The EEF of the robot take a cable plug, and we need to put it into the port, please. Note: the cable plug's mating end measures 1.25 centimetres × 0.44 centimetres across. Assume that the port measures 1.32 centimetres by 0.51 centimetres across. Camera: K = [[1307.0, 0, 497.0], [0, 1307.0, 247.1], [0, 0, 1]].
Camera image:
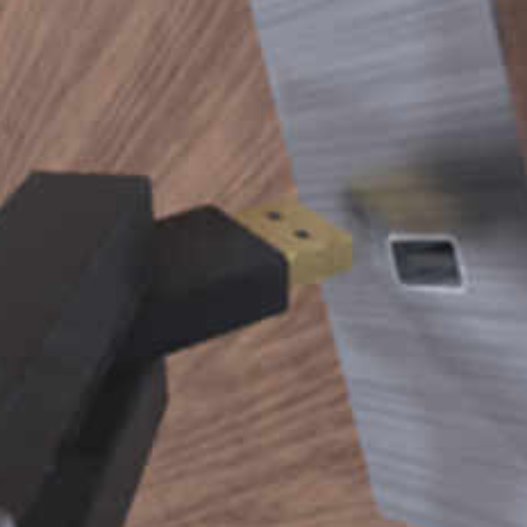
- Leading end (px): (321, 232)
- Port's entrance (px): (425, 263)
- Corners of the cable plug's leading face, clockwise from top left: (289, 194), (354, 235), (354, 270), (290, 229)
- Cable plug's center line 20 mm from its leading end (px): (161, 284)
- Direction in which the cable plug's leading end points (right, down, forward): [0.75, -0.28, 0.60]
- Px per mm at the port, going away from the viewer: 4.7
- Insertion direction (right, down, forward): [0.80, -0.27, 0.54]
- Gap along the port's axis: 3 mm
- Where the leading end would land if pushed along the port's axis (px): (343, 225)
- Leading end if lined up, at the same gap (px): (401, 271)
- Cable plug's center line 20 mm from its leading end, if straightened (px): (154, 282)

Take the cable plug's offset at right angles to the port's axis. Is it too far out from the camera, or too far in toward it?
Too far out from the camera, 15 mm.

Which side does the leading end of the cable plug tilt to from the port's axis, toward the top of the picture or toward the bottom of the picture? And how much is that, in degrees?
Up, 1 degree

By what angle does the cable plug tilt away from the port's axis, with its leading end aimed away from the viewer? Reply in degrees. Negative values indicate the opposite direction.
+5

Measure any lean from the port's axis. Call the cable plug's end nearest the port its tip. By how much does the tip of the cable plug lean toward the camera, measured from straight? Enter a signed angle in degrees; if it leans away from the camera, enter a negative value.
-5°

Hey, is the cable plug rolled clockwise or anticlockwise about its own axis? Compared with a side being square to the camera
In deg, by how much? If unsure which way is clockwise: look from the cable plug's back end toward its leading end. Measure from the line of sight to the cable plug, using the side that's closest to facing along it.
Clockwise, 32 degrees

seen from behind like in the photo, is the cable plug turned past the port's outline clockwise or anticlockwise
clockwise

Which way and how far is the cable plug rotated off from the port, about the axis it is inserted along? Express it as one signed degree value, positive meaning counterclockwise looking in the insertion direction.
-25°
